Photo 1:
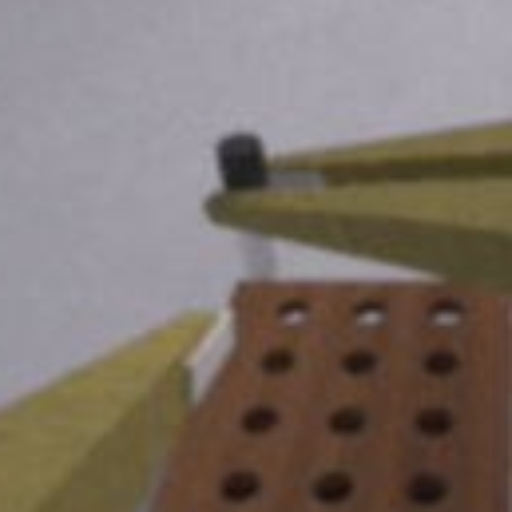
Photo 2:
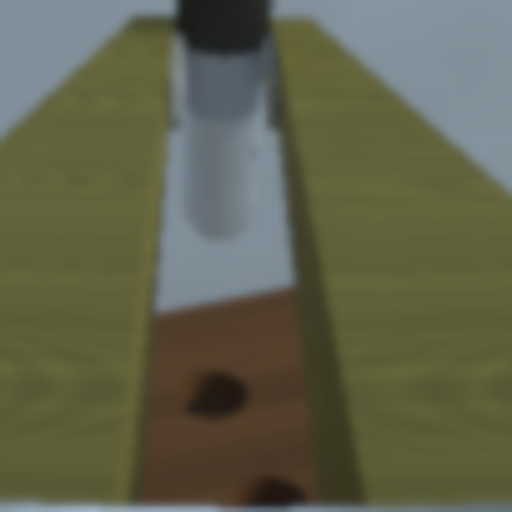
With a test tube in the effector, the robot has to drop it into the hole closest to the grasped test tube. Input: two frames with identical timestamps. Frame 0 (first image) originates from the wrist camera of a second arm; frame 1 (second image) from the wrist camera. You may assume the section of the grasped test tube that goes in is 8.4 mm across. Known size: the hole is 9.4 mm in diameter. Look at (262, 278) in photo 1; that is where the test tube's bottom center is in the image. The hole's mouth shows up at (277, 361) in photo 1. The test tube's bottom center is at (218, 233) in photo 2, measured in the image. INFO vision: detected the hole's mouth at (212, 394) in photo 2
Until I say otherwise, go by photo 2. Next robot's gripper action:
It's lined up and straight, so push it straight in.
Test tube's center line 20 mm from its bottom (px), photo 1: (250, 208)
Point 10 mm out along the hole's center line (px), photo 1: (272, 331)
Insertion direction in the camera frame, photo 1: [0.05, 0.82, 0.56]
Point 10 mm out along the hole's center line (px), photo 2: (213, 337)
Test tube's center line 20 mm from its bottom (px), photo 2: (222, 88)
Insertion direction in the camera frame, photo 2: [-0.02, 0.93, 0.37]
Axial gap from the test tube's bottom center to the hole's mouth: 26.4 mm
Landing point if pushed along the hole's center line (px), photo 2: (215, 393)
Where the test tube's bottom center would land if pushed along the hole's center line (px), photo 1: (278, 360)

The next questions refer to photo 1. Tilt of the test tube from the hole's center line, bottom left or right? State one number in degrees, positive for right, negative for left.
0
